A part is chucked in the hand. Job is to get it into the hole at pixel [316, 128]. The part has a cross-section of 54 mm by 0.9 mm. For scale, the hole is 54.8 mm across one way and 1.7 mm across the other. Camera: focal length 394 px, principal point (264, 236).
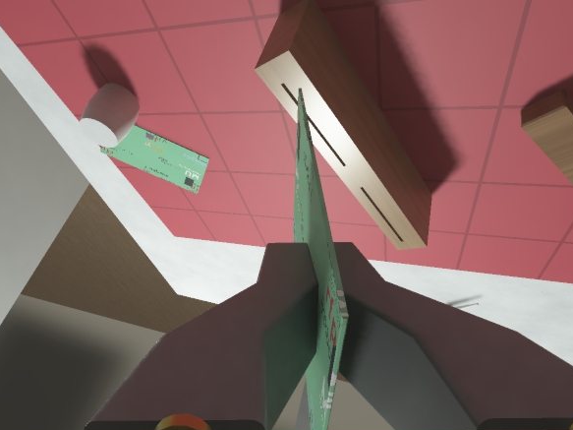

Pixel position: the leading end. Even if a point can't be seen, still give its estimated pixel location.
(296, 167)

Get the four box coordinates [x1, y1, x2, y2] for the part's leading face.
[293, 92, 301, 227]

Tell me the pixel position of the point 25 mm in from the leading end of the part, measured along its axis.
(301, 210)

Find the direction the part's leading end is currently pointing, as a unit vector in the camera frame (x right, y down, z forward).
[0.00, -0.64, 0.77]

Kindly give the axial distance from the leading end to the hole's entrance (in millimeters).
49.3

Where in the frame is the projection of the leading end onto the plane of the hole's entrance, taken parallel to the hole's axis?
(326, 74)

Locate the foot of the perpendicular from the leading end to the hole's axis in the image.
(290, 214)

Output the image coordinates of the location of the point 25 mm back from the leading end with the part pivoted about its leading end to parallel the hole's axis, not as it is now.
(277, 228)

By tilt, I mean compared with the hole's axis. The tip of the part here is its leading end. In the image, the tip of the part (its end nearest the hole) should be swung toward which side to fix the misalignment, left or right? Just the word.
right

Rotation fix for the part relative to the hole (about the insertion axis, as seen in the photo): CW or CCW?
CCW

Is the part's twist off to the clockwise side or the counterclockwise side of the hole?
clockwise

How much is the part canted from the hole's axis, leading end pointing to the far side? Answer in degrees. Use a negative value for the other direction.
23.4

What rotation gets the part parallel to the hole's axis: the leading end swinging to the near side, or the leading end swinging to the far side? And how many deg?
23.4 degrees to the near side

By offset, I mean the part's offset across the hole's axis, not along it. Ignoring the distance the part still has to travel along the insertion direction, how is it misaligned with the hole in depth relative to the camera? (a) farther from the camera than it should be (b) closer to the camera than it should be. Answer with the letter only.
b

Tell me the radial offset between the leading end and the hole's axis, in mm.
29.6
